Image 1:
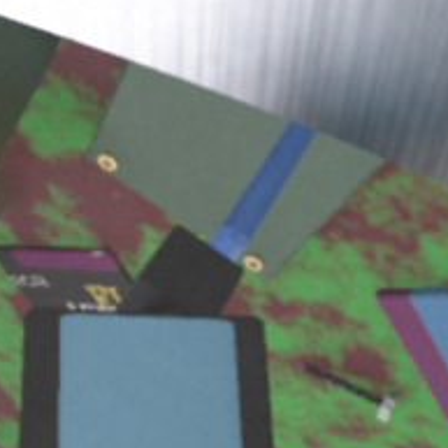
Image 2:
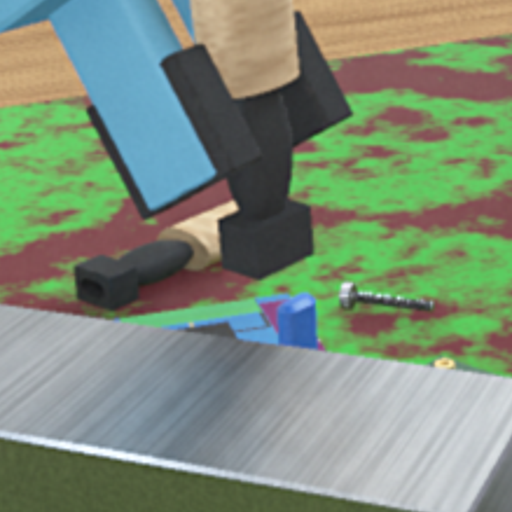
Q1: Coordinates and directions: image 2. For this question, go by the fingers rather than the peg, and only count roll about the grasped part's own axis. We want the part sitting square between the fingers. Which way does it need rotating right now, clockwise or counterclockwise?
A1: It needs rotating counterclockwise, by 11°.

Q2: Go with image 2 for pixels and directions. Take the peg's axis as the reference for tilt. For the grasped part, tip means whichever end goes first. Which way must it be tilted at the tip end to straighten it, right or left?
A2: left

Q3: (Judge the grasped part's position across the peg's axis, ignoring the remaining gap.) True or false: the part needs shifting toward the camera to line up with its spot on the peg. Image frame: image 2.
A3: False

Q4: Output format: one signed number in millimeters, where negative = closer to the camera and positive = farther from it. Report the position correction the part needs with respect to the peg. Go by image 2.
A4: 8.8

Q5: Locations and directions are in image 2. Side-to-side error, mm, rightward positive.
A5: -4.7 mm

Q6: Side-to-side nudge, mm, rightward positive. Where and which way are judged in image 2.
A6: 4.7 mm
